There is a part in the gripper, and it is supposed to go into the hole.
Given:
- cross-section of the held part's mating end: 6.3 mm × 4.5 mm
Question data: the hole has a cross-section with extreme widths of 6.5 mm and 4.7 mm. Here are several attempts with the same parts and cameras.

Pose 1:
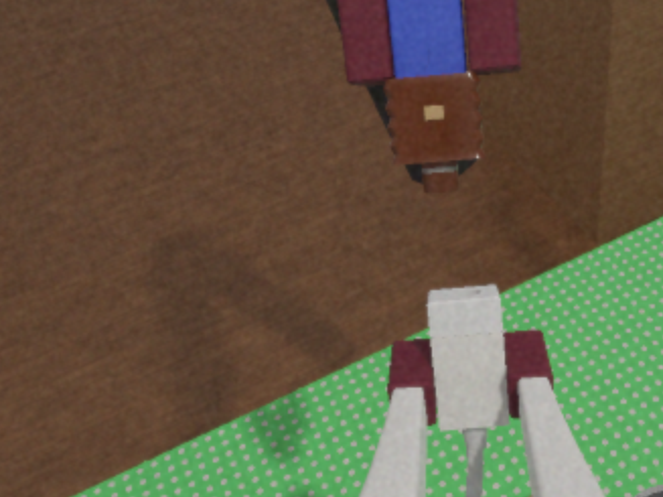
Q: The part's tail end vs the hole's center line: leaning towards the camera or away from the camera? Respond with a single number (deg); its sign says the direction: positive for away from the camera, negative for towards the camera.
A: 0
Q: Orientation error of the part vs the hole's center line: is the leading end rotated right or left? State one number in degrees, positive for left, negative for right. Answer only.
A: 0
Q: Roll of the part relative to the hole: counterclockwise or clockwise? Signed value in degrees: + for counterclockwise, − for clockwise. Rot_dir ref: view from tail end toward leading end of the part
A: -1
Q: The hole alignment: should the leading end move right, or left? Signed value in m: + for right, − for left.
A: +0.0021
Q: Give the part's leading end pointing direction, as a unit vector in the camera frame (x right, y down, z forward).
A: [0.08, 0.96, 0.27]

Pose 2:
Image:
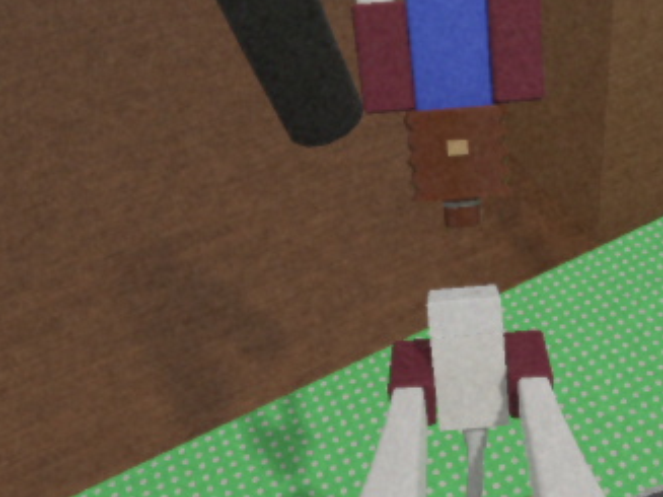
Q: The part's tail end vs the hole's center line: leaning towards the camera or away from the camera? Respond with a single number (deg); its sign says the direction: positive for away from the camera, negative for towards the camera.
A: -6
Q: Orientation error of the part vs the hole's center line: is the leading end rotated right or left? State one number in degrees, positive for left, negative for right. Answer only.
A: 0
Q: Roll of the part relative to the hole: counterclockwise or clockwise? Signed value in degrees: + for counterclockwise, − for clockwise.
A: 0
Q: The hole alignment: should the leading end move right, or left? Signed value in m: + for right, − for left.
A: -0.0011
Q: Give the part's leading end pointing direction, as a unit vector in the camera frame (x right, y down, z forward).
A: [0.07, 0.93, 0.37]
